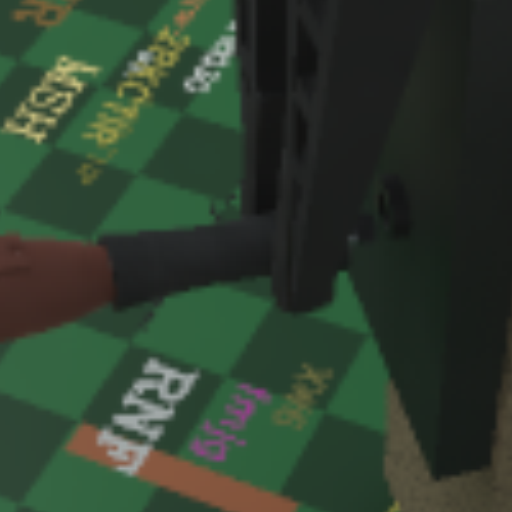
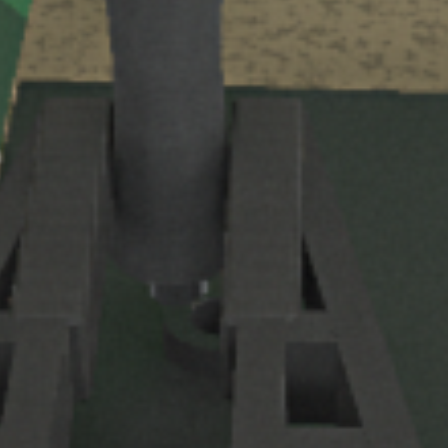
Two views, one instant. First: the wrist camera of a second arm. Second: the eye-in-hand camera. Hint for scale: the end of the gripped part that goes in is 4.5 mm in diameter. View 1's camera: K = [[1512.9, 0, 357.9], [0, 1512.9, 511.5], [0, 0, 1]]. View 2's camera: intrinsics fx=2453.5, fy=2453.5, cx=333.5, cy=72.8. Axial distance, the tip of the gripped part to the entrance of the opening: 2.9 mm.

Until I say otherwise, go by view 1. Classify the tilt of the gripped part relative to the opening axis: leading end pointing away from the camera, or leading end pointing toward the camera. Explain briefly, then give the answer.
If it were straight, the gripped part would be seen about 77° from end-on
It's seen about 71° from end-on
Its tail end leans 77 - 71 = 6° toward the camera, so its leading end points away from the camera
Answer: Away

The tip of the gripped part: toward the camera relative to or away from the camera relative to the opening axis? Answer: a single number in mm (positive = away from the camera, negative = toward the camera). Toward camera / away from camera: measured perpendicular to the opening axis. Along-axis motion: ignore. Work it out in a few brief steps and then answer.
View 1: leading end at (370, 226), opening at (382, 209)
View 2: leading end at (178, 289), opening at (221, 315)
Let g be the gap along the axis, d the offset away from view 1's camera, and s the offset downward in view 1
s ≈ 2.1 mm
In view 1 it looks 2.2 mm out along the axis: 0.97 g + 0.23 d = 2.2
In view 2 it looks -3.5 mm across the axis (right is positive): 0.7 d - 0.71 s = -3.5
Solving: g = 2.9 mm, d = -2.9 mm
Answer: -2.9

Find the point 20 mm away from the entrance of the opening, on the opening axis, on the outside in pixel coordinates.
(250, 238)

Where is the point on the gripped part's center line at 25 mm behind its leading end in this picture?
(203, 256)

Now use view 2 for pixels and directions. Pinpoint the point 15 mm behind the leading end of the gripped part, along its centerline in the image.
(171, 139)

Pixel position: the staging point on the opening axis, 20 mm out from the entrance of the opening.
(225, 102)

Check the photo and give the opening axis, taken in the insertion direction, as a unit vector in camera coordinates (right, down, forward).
[-0.04, 0.87, 0.49]

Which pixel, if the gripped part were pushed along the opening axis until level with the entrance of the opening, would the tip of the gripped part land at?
(178, 319)

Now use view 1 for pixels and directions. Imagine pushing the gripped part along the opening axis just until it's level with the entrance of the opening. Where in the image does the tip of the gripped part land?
(390, 222)
